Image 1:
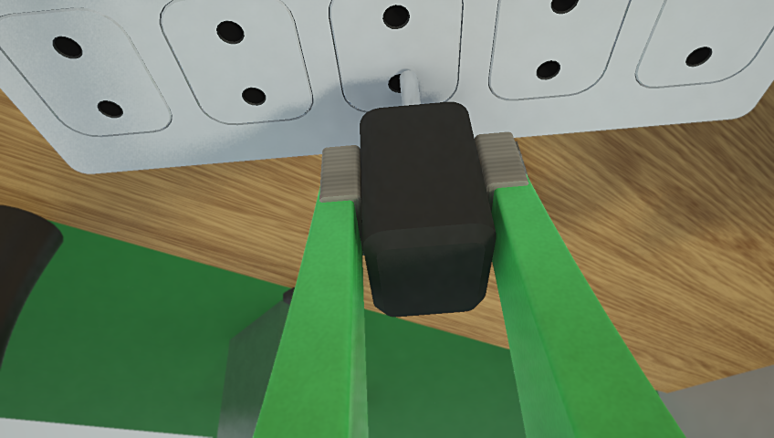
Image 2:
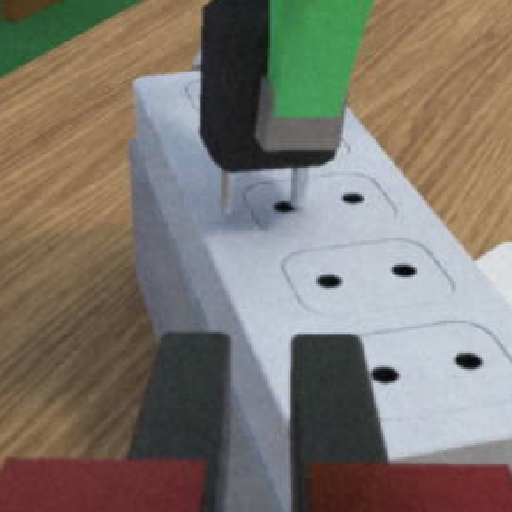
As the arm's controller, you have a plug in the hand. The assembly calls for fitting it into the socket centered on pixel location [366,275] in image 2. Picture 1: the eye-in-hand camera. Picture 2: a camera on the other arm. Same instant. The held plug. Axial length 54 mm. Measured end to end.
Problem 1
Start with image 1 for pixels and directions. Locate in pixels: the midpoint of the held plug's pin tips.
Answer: (409, 106)
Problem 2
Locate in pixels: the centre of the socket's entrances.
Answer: (556, 38)
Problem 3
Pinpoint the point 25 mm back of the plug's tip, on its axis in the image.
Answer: (417, 175)
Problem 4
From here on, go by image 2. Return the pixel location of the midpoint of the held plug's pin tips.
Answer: (263, 208)
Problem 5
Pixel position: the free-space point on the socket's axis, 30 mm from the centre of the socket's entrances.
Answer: (373, 163)
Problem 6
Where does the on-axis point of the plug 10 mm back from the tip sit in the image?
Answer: (265, 174)
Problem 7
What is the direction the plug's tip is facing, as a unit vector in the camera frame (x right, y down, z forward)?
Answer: [-0.05, 0.87, 0.49]
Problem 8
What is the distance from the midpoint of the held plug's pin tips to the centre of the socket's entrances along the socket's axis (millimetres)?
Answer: 1.6
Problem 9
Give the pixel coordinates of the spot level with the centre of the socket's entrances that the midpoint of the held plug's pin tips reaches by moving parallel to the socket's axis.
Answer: (263, 213)
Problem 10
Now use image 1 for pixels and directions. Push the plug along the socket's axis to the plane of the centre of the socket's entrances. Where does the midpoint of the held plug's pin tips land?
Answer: (408, 102)
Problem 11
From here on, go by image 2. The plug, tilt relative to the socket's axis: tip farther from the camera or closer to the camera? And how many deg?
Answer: 1 deg closer
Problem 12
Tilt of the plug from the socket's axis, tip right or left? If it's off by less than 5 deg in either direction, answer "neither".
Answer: neither
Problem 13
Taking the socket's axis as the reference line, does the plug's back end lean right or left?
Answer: right
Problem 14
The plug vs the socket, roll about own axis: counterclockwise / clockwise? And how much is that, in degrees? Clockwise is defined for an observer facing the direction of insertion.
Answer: 0 deg
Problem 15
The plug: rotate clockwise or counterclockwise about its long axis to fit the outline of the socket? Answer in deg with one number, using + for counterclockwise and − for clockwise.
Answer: 0
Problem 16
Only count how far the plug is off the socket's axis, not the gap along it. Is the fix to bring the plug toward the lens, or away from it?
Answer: Toward the lens, 29.1 mm.
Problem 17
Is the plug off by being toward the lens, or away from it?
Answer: Away from the lens, 29.1 mm.
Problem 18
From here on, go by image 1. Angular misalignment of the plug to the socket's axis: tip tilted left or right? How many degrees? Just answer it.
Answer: 1 deg left
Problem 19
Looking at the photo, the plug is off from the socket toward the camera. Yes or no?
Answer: No
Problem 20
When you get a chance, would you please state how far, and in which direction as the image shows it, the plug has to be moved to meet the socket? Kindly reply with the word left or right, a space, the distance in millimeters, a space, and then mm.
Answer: right 38.8 mm
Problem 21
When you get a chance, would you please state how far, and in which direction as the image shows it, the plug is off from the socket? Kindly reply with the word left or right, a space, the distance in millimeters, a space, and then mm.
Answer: left 38.8 mm
